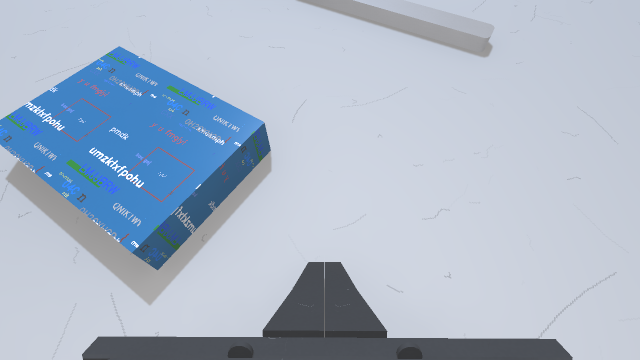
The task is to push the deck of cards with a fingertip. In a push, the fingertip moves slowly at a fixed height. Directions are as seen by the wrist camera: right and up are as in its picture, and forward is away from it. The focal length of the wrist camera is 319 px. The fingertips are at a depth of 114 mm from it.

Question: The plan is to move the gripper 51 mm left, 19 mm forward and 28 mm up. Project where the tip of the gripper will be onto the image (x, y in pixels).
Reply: (202, 187)

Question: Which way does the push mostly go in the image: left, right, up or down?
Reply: left

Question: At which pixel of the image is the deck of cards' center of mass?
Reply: (135, 141)

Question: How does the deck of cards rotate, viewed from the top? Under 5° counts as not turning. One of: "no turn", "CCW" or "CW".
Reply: no turn

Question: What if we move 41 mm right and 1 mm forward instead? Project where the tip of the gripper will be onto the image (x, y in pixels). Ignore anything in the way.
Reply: (439, 266)

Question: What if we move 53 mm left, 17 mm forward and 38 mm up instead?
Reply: (195, 163)

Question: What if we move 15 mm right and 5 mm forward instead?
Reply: (365, 263)
